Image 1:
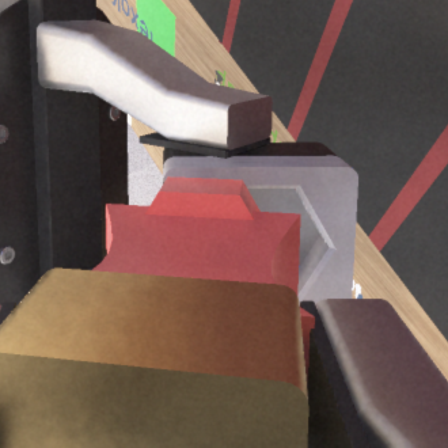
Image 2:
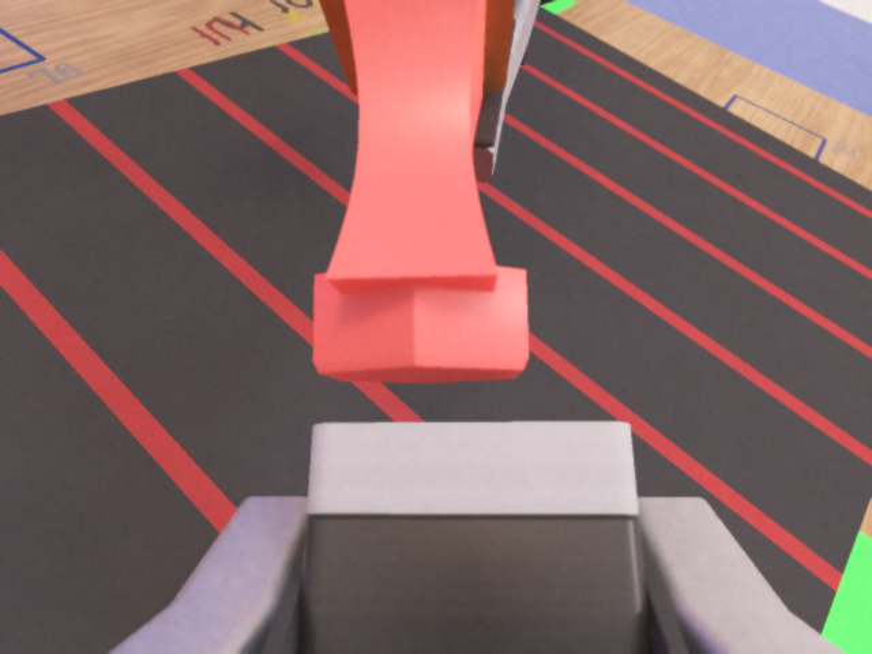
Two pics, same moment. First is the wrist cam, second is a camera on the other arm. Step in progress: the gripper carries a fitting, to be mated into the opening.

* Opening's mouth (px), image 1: (259, 249)
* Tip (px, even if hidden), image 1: (205, 237)
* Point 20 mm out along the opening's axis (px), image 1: (277, 293)
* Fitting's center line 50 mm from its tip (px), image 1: (160, 387)
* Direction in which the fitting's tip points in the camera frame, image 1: [0.19, -0.17, 0.97]
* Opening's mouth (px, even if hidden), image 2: (469, 448)
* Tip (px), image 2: (424, 376)
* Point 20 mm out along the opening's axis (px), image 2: (467, 312)
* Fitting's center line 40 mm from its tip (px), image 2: (421, 77)
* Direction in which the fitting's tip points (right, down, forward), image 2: [0.01, 0.99, -0.16]
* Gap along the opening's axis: 7.3 mm
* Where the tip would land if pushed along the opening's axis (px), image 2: (423, 434)
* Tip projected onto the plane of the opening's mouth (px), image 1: (202, 224)
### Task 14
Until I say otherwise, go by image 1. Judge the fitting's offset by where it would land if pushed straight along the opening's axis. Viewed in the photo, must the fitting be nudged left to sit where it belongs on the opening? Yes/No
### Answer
No
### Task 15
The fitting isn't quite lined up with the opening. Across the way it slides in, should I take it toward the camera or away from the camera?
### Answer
away
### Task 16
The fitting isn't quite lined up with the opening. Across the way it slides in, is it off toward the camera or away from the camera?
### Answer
toward
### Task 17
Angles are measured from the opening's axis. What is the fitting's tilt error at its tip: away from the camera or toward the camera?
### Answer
The tip is off by 3° away from the camera.
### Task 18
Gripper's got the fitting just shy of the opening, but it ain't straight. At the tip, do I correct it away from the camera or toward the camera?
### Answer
Toward
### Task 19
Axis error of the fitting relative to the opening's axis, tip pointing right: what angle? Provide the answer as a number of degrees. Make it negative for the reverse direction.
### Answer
10
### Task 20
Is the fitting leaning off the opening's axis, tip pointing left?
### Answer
No
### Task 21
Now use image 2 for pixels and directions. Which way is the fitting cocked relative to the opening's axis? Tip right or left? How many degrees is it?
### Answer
Right, 1°
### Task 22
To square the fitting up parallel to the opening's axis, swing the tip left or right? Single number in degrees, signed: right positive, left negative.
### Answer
-1
